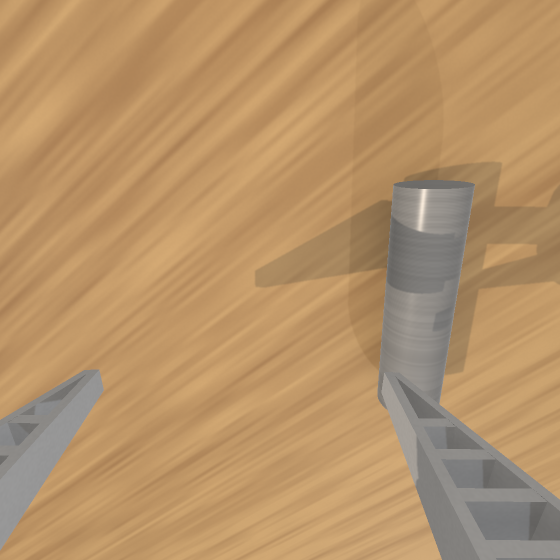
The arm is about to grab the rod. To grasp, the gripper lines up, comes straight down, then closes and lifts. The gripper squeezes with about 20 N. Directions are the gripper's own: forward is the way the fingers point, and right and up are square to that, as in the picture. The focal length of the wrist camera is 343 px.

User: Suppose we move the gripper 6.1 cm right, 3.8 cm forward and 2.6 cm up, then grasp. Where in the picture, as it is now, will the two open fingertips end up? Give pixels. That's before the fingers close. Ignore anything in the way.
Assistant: (315, 249) and (536, 251)

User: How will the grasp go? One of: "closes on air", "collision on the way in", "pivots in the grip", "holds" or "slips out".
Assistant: holds

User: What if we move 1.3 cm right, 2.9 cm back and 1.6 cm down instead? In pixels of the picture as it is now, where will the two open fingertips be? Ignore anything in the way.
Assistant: (111, 530) and (473, 533)

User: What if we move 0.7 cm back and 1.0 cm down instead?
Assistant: (95, 427) and (385, 430)
